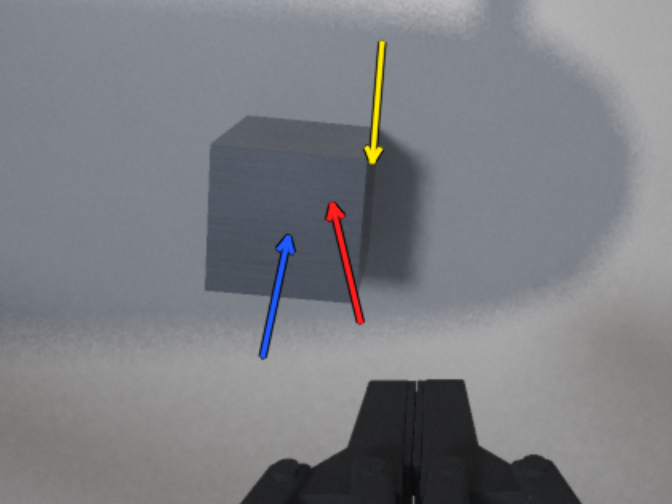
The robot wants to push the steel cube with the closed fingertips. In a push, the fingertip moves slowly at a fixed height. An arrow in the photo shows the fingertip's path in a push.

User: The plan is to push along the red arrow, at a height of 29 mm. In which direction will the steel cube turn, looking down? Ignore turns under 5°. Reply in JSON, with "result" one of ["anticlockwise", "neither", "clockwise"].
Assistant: {"result": "anticlockwise"}

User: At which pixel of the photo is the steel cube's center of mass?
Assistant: [297, 203]

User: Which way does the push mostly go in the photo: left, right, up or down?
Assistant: up
